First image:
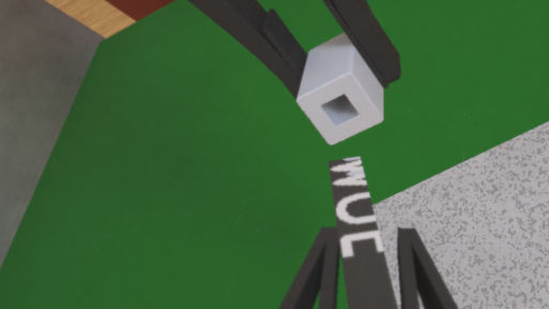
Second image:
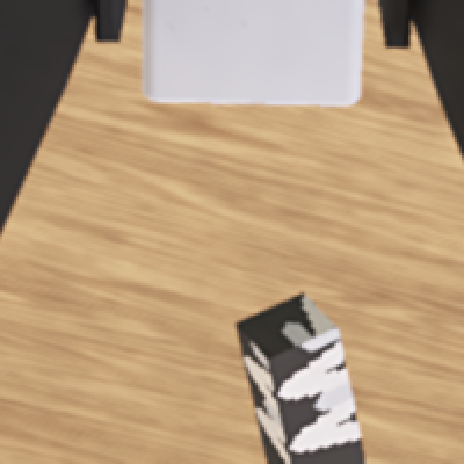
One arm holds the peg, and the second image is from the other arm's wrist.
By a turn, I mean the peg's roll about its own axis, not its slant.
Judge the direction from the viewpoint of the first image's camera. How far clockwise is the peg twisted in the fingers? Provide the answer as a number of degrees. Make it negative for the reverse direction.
-5.5
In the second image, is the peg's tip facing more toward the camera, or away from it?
Toward
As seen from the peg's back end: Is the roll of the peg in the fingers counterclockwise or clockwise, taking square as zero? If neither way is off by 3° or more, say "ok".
Counterclockwise
